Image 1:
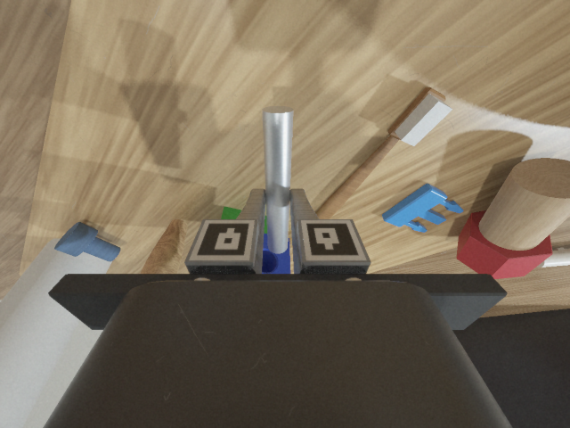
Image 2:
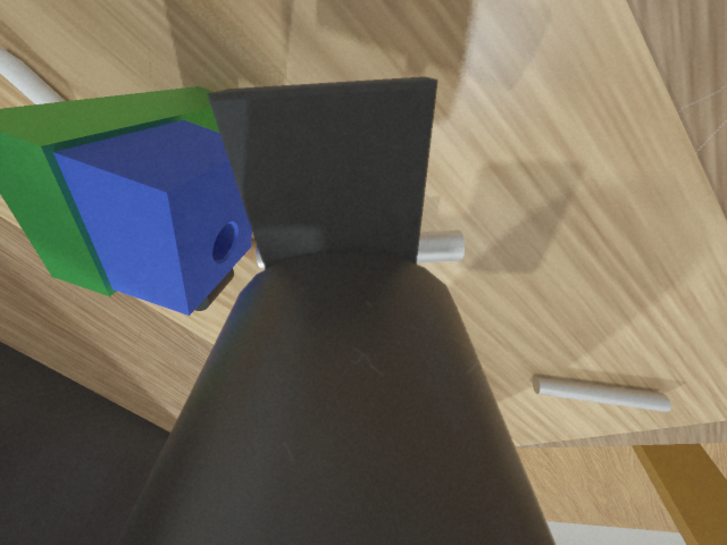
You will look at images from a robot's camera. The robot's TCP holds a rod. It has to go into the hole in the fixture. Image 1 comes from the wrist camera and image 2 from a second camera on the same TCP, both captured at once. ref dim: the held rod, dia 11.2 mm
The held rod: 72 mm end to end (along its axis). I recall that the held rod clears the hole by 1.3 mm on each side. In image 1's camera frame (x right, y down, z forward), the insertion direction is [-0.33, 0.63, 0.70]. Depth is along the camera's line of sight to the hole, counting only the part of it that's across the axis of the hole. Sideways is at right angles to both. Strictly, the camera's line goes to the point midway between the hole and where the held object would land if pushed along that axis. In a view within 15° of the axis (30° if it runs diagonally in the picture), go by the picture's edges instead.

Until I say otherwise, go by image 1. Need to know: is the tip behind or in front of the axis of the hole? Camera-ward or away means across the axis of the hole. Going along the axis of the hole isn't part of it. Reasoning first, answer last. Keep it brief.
Image 1: tip at (277, 245), hole at (265, 260)
Image 2: tip at (261, 253), hole at (226, 242)
Let g be the gap along the axis, d the offset away from image 1's camera, and s the offset to the right in image 1
s ≈ 0.9 mm
In image 1 it looks 10.3 mm out along the axis: 0.51 g + 0.86 d - 0.01 s = 10.3
In image 2 it looks 12.4 mm out along the axis: 0.91 g + 0.39 d + 0.11 s = 12.4
Solving: g = 11.2 mm, d = 5.3 mm
Final answer: behind
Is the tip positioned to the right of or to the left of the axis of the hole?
right
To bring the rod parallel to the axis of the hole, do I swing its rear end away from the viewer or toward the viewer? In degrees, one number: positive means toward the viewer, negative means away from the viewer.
1
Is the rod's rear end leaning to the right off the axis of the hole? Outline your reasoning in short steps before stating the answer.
Tip at (277, 245)
50 mm back along its center line: (277, 165)
If it were straight, that would be at (319, 184)
The difference has a component of 46.0 px to the left
At about 2.44 px/mm, that's 46.0 / 2.44 = 18.9 mm
Its rear end leans asin(18.9 / 50) = 22° that way, so its tip points to the right
Final answer: no
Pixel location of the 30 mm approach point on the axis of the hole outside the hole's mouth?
(283, 233)
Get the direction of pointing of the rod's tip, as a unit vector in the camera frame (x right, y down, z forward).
[0.00, 0.80, 0.60]
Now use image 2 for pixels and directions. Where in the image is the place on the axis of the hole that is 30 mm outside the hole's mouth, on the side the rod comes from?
(307, 271)
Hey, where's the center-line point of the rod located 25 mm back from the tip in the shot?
(329, 251)
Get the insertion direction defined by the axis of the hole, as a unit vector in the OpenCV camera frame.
[-0.94, -0.34, -0.02]
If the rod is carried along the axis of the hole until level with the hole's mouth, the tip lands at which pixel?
(233, 243)
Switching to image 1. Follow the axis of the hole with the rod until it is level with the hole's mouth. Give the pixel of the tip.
(271, 254)
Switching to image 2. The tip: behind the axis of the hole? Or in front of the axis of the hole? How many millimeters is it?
behind, 5.4 mm
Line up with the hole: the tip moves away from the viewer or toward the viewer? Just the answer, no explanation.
toward
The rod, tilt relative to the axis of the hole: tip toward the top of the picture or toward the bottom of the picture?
down
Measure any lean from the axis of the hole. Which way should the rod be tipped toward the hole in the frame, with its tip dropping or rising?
rising
